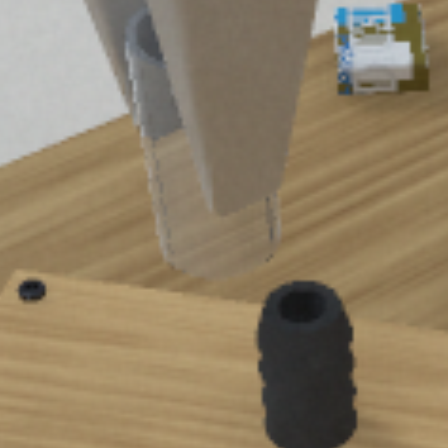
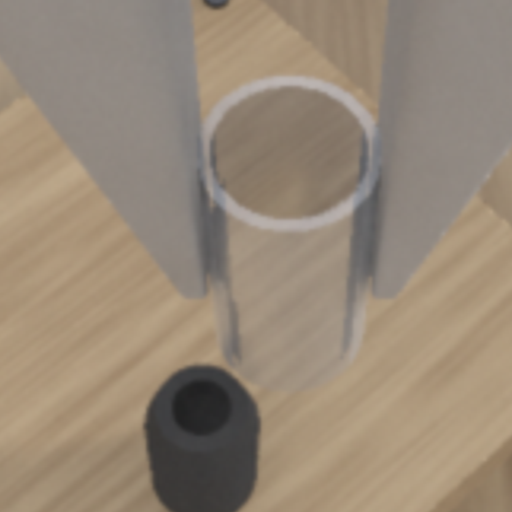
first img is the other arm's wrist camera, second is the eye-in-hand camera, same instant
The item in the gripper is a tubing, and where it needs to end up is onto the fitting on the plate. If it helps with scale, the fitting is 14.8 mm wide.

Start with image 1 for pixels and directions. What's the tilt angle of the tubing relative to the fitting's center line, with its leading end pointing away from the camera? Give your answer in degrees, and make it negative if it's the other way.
3
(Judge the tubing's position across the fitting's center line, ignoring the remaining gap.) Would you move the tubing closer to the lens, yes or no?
Yes
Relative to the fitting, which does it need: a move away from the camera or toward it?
toward
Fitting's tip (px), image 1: (302, 306)
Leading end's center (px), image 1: (220, 238)
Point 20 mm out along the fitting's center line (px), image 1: (294, 200)
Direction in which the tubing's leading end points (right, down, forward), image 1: [0.00, 0.71, 0.71]
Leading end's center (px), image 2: (289, 325)
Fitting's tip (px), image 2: (201, 407)
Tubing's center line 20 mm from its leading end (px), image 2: (289, 240)
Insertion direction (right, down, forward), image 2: [-0.04, 0.44, 0.90]
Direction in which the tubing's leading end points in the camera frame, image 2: [0.00, 0.47, 0.88]
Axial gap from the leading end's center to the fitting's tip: 9.5 mm
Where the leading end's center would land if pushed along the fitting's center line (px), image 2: (286, 356)
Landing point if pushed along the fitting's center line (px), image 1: (226, 286)
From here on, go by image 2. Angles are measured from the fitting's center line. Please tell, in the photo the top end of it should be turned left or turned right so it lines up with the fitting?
right
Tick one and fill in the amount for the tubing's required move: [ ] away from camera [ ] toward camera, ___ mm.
Toward camera, 7.1 mm
